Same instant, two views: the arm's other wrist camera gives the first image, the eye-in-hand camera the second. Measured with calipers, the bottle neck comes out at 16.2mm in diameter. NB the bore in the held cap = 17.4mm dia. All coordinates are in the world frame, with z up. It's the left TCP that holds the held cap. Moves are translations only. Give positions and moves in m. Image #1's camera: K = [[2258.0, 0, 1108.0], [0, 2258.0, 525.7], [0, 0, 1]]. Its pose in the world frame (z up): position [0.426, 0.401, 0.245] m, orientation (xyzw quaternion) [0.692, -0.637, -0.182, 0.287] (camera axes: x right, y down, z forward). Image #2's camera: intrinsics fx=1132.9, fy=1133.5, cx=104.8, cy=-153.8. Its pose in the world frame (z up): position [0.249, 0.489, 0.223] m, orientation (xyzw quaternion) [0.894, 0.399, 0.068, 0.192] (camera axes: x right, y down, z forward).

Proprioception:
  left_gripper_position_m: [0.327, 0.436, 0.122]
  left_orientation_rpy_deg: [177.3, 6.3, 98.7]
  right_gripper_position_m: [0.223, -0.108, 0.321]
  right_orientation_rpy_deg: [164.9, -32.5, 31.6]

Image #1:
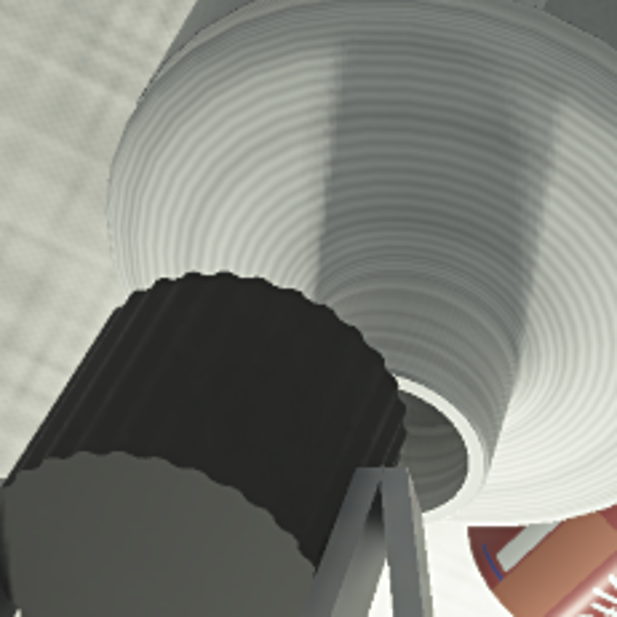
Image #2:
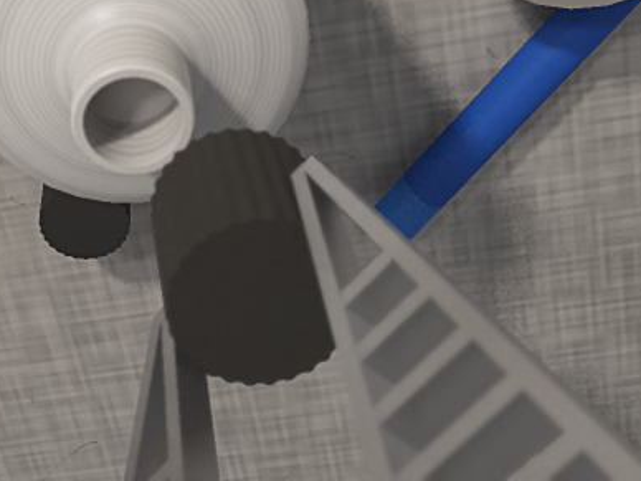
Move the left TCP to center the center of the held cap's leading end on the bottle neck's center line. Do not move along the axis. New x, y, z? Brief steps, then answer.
Now at [0.327, 0.436, 0.122]
Move by [-0.013, -0.005, 0.000]
x: 0.327 - 0.013 = 0.314
y: 0.436 - 0.005 = 0.431
z: 0.122 + 0.000 = 0.122
=> [0.314, 0.431, 0.122]
